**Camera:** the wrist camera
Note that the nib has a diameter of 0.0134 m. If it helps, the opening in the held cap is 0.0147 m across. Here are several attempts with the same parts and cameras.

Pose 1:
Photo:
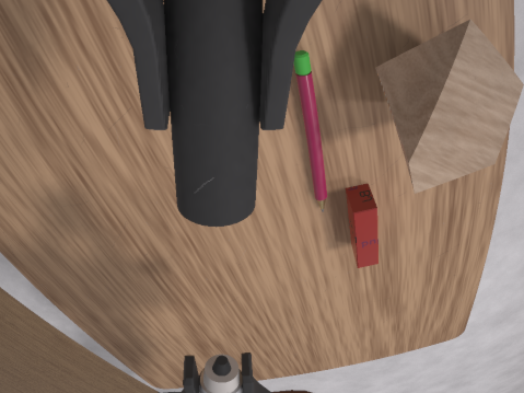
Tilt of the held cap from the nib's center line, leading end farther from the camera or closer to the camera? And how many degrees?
0°

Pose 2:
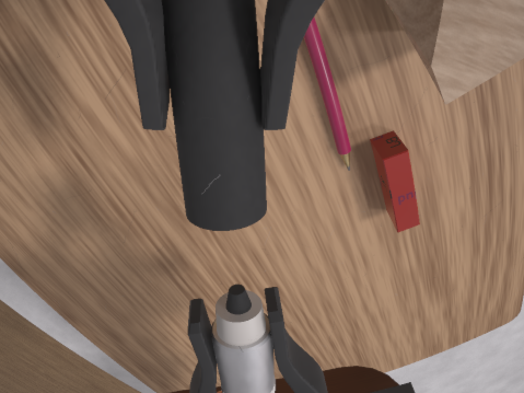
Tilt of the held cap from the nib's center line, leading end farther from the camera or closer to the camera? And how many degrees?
3° closer
